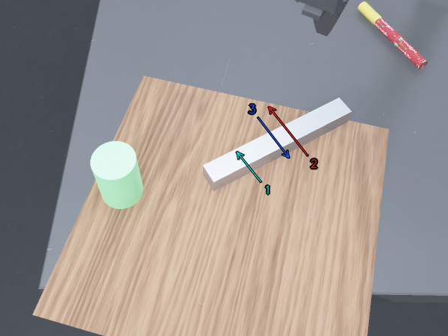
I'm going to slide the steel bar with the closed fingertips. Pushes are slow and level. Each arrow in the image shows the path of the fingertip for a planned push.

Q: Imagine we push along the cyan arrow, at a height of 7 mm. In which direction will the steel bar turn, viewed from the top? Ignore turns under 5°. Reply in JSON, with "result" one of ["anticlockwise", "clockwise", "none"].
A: {"result": "clockwise"}

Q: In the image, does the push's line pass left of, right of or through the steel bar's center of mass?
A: Left of it

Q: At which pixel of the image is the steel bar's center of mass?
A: [279, 142]

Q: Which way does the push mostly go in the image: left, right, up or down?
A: up

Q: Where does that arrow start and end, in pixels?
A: From [260, 181] to [237, 152]
